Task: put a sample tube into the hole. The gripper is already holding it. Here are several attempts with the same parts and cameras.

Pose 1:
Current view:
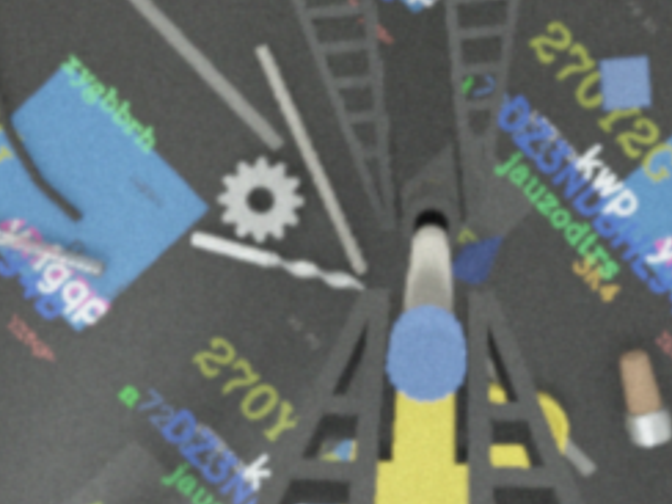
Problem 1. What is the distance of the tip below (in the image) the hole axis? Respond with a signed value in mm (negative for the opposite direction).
0

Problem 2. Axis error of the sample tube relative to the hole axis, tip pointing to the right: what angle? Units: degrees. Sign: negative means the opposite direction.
0

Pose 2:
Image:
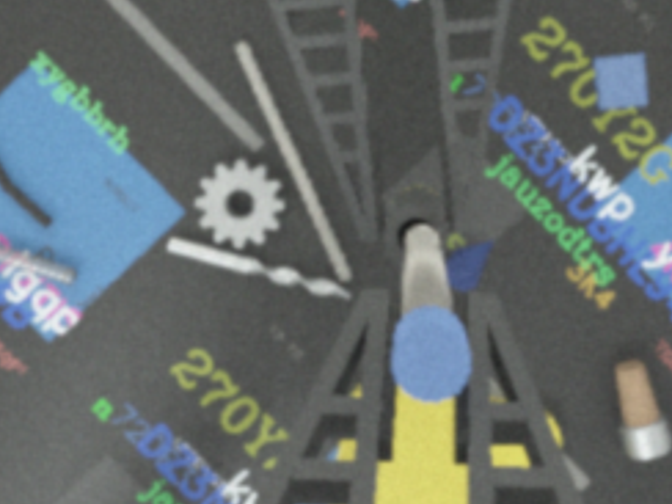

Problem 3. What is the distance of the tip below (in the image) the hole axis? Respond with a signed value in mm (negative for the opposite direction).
0

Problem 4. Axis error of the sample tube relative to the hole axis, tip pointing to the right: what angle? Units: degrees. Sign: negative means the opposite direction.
-1

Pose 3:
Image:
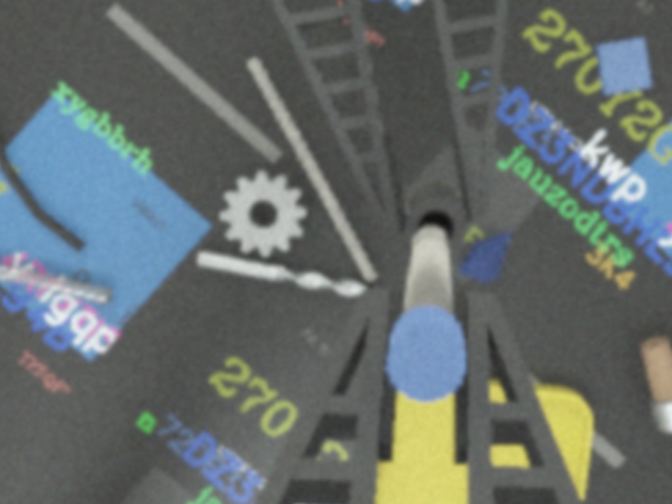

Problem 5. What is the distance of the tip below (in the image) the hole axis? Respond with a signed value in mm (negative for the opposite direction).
0

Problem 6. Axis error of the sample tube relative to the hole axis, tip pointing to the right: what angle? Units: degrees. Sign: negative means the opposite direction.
0

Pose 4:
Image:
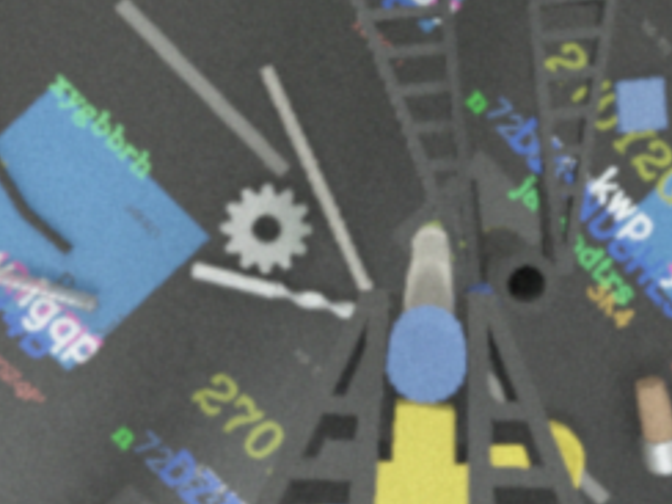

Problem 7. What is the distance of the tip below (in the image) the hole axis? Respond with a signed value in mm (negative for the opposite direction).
-12

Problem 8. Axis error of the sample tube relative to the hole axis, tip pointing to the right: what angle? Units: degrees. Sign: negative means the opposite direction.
4

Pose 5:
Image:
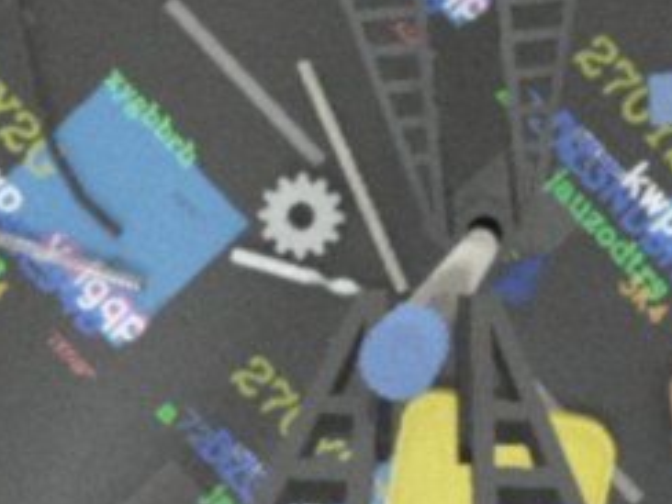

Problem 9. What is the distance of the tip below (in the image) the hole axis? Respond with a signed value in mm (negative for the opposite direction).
0

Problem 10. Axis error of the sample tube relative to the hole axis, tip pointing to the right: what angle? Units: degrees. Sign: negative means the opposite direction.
7

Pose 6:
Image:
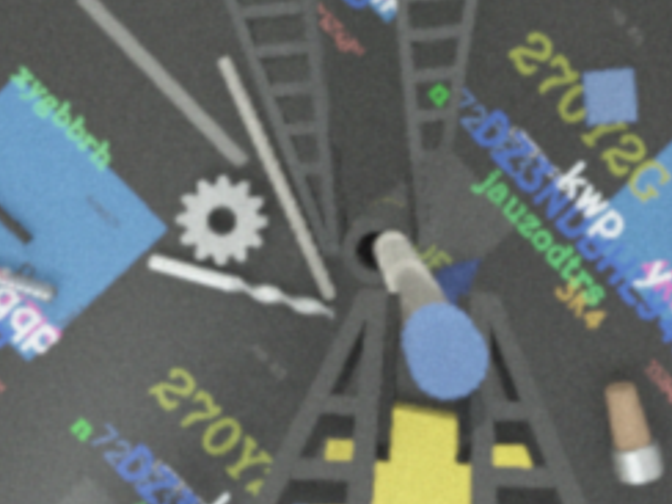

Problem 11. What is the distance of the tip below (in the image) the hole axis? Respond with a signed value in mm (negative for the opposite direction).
-1

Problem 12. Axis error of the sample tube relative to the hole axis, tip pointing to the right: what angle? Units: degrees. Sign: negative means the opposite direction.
-7

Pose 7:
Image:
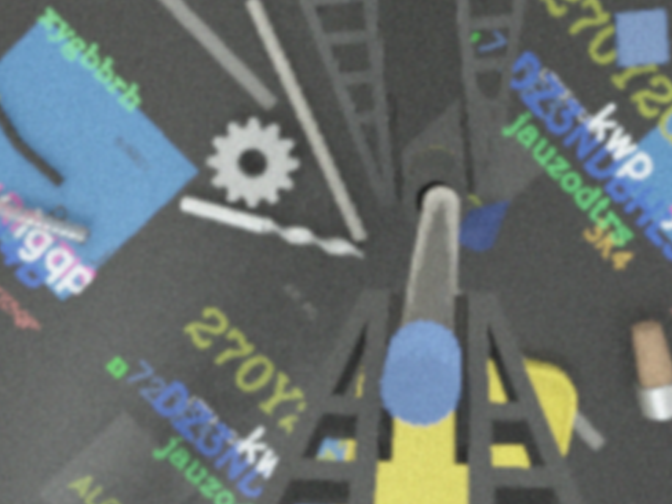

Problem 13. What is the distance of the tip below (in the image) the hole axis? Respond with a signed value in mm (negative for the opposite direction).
0

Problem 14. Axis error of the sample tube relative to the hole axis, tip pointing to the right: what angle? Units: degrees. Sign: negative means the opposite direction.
2
